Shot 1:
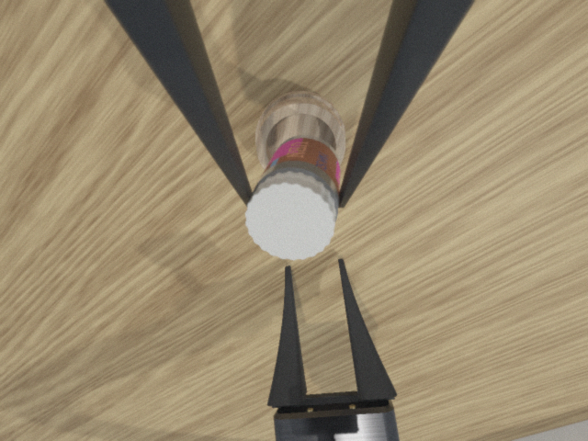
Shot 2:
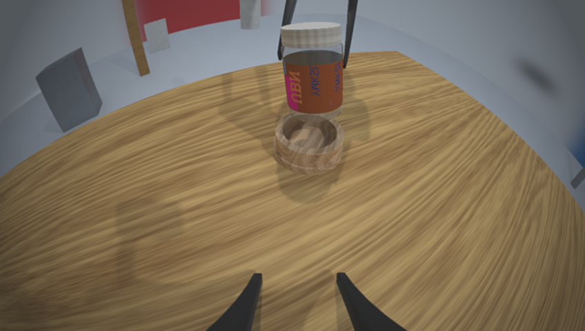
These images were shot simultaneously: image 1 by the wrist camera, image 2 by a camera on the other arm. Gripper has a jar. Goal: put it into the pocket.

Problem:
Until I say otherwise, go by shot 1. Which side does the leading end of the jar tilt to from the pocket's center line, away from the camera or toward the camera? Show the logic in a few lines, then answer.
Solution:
Leading end at (306, 167)
50 mm back along its center line: (294, 207)
If it were straight, that would be at (309, 213)
The difference has a component of 6.4 px toward the camera
At about 1.71 px/mm, that's 6.4 / 1.71 = 3.7 mm
Its tail end leans asin(3.7 / 50) = 4° that way, so its leading end points away from the camera
=> away
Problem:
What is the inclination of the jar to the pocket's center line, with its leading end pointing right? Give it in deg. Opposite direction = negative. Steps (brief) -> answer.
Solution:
Leading end at (306, 167)
50 mm back along its center line: (294, 207)
If it were straight, that would be at (309, 213)
The difference has a component of 14.7 px left
At about 2.05 px/mm, that's 14.7 / 2.05 = 7.2 mm
Its tail end leans asin(7.2 / 50) = 8° that way, so its leading end points right
=> 8
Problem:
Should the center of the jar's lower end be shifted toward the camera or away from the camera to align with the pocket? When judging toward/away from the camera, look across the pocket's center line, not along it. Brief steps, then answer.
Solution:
Shot 1: leading end at (306, 167), pocket at (300, 149)
Shot 2: leading end at (315, 109), pocket at (310, 129)
Let g be the gap along the axis, d the offset away from shot 1's camera, and s the offset to the right in shot 1
s ≈ 2.5 mm
In shot 1 it looks 11.5 mm out along the axis: 0.39 g + 0.92 d - 0.01 s = 11.5
In shot 2 it looks 16.4 mm out along the axis: 0.79 g - 0.62 d = 16.4
Solving: g = 23.0 mm, d = 2.8 mm
=> toward
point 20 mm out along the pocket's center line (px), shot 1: (301, 161)
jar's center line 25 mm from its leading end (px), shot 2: (314, 80)
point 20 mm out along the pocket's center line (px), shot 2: (312, 110)
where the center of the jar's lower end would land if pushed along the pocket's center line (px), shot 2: (312, 132)
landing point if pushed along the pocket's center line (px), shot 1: (304, 152)
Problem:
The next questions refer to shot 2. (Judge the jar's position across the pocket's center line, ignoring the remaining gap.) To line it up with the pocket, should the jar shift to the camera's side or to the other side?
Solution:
the other side
